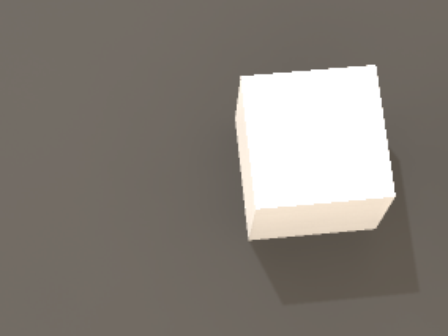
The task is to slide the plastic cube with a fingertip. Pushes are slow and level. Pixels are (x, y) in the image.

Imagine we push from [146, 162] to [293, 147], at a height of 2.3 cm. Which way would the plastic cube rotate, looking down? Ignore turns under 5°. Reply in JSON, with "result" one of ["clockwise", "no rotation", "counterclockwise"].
{"result": "no rotation"}
